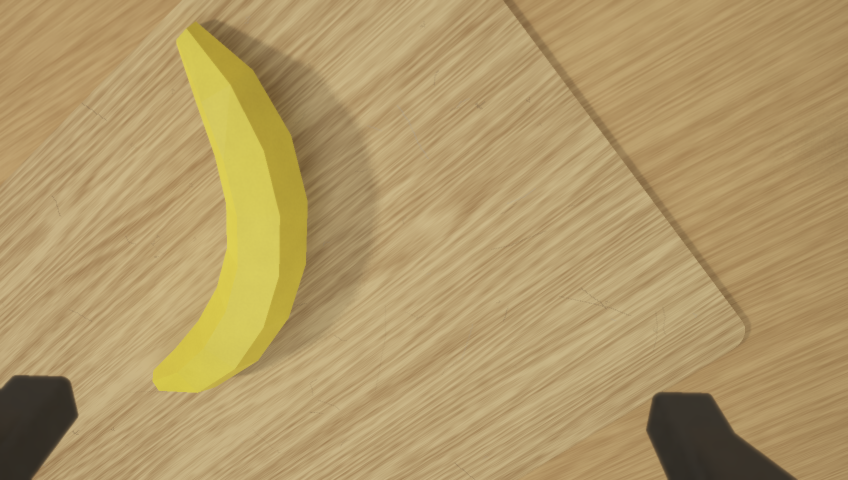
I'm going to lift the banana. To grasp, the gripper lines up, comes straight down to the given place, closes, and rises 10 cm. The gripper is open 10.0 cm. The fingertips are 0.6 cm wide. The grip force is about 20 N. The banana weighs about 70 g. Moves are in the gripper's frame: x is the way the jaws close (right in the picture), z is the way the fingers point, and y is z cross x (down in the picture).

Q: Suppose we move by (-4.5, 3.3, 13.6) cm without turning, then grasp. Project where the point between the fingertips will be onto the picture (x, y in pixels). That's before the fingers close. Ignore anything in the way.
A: (280, 246)

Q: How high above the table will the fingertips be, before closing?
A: 1.0 cm

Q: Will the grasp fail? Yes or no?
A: No

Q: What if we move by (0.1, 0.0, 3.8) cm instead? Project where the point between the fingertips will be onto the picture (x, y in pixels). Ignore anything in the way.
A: (382, 298)

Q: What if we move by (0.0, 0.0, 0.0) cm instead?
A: (362, 404)

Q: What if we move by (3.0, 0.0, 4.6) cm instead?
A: (504, 284)
